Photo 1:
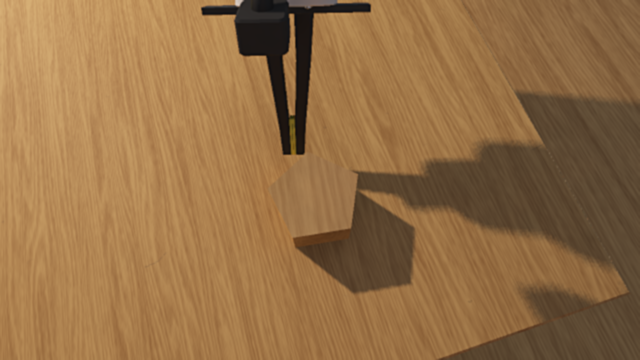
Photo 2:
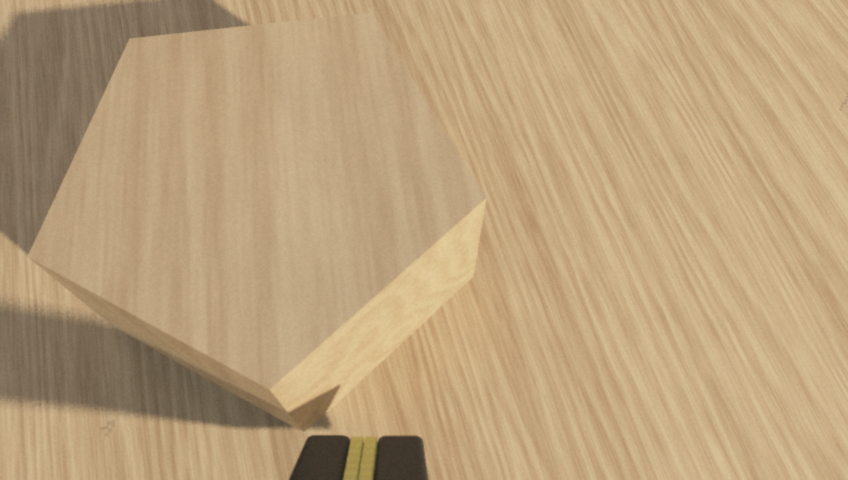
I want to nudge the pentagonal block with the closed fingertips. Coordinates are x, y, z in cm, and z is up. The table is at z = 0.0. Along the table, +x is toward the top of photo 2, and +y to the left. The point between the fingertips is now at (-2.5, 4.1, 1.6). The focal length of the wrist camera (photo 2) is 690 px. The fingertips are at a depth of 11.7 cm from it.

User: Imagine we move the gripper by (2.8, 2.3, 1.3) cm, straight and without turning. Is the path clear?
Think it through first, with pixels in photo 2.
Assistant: Path of the gripper's tip: (365, 464) to (230, 281)
Height above the table: 1.6 cm to 2.9 cm
After 0.7 cm, a finger hits the pentagonal block at (283, 405).
Answer: No

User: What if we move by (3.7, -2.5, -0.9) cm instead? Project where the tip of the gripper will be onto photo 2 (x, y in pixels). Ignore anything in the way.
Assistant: (496, 285)
